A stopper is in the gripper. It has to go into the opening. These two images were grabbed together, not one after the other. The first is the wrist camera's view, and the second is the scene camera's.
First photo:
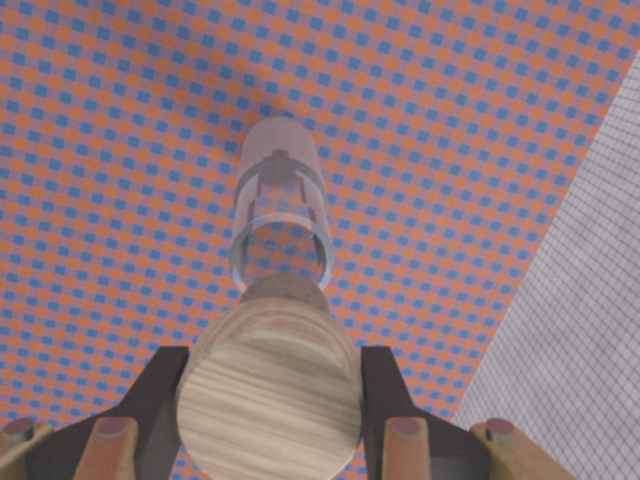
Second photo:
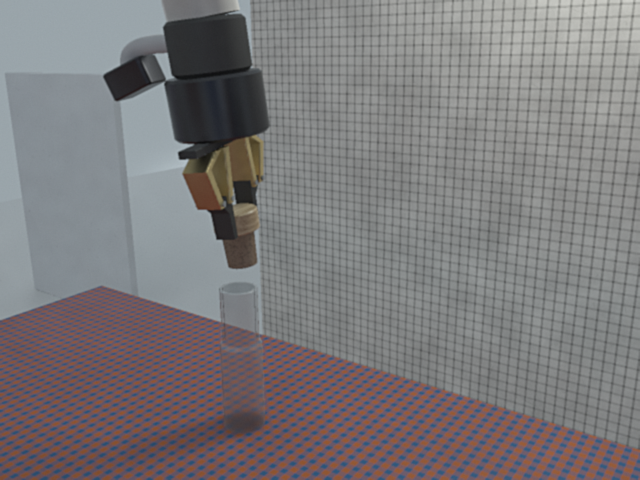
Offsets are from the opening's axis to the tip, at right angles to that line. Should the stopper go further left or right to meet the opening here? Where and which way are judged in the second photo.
left
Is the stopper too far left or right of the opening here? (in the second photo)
right
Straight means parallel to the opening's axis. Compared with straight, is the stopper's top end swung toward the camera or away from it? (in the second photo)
The top end is swung toward the camera.
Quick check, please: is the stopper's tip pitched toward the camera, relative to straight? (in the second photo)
No
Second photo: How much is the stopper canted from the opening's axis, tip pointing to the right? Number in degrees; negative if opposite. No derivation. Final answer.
6
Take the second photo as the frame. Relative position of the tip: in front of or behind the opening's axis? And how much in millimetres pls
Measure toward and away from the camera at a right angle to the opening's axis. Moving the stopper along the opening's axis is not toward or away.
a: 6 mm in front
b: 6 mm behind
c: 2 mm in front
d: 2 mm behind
c
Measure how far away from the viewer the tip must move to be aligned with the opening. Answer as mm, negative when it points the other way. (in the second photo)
2
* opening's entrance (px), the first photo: [282, 262]
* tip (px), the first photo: [283, 314]
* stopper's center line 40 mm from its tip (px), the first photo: [271, 401]
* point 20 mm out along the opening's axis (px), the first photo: [283, 295]
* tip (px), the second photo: [242, 263]
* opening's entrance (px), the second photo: [238, 287]
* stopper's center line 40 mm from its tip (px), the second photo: [235, 217]
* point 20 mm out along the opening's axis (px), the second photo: [237, 265]
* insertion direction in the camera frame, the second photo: [0.01, 0.96, 0.28]
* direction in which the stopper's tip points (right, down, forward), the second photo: [0.12, 0.94, 0.32]
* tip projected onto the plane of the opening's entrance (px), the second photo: [243, 288]
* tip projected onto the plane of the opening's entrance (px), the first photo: [282, 278]
